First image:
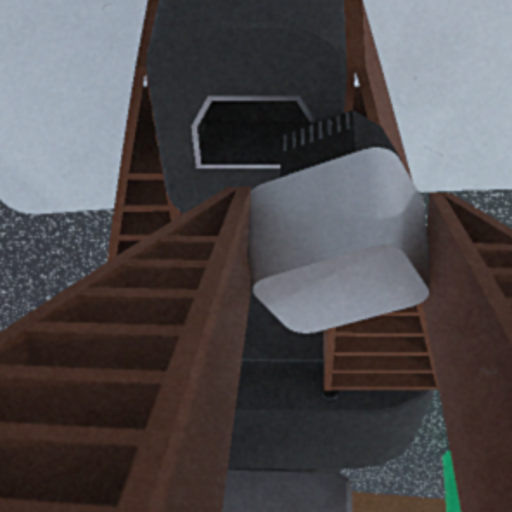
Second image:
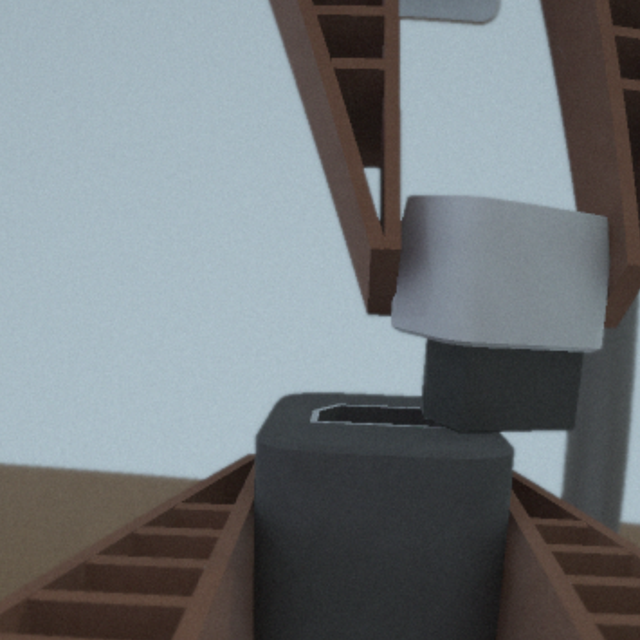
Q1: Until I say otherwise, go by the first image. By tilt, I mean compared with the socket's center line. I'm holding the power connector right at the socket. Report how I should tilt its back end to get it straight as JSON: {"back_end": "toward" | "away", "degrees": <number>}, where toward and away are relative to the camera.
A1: {"back_end": "toward", "degrees": 2}

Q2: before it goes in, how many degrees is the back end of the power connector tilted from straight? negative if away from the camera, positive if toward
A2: -2°

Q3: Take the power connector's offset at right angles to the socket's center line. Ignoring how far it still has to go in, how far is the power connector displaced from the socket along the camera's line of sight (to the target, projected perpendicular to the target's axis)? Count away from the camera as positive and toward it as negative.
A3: +3 mm

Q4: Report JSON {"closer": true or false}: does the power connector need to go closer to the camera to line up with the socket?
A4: {"closer": true}

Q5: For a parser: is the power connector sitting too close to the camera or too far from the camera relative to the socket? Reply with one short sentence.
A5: It is too far from the camera.

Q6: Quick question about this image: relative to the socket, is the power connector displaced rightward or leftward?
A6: It's displaced rightward.

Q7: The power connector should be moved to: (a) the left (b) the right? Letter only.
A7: a

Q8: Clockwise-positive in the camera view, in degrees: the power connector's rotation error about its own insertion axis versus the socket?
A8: -27°

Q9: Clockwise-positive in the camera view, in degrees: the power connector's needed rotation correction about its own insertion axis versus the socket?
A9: 27°
